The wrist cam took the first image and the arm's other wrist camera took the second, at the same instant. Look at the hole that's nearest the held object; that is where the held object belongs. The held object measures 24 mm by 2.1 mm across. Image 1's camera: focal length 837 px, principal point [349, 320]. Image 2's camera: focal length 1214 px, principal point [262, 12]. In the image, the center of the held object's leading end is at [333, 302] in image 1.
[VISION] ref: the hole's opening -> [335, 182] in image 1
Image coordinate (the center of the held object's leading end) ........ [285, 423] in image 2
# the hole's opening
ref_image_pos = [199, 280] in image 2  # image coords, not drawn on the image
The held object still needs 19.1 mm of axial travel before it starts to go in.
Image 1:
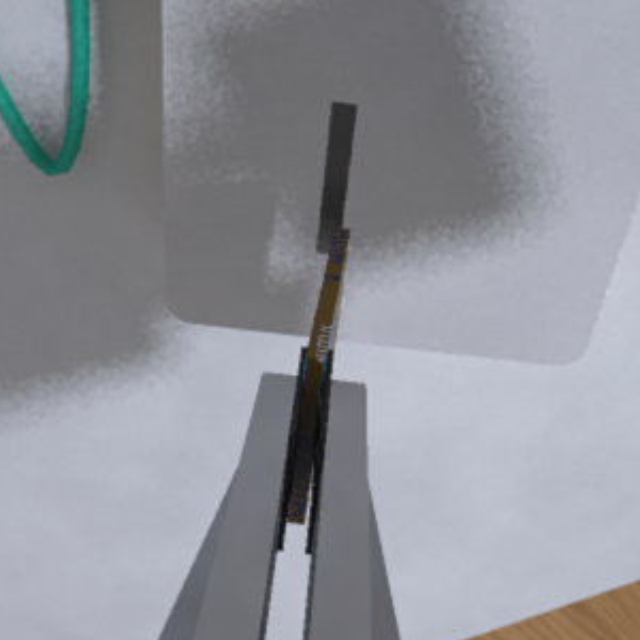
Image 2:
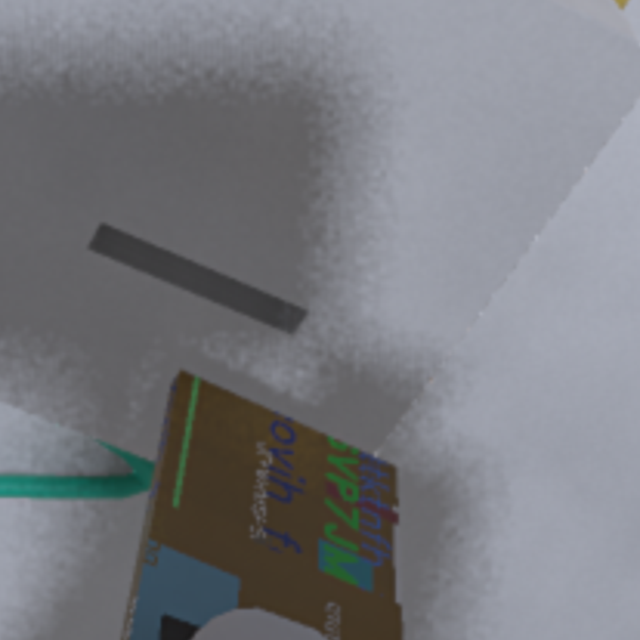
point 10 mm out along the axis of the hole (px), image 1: [332, 212]
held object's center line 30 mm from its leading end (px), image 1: [307, 436]
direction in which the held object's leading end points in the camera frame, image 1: [0.08, -0.52, 0.85]
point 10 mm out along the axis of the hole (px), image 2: [194, 339]
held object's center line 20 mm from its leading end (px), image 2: [272, 600]
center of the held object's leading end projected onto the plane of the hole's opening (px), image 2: [282, 301]
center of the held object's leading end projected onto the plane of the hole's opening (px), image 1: [340, 237]
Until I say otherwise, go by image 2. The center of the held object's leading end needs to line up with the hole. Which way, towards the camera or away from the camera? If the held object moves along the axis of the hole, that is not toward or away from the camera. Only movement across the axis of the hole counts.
towards
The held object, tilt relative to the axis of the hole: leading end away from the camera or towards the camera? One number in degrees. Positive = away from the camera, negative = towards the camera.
-1
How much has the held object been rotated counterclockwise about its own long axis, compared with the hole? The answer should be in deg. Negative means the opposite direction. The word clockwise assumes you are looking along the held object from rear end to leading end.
0
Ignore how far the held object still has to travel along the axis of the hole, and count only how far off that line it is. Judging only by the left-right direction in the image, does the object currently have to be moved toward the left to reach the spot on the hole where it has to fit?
Yes
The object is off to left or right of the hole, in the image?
Right
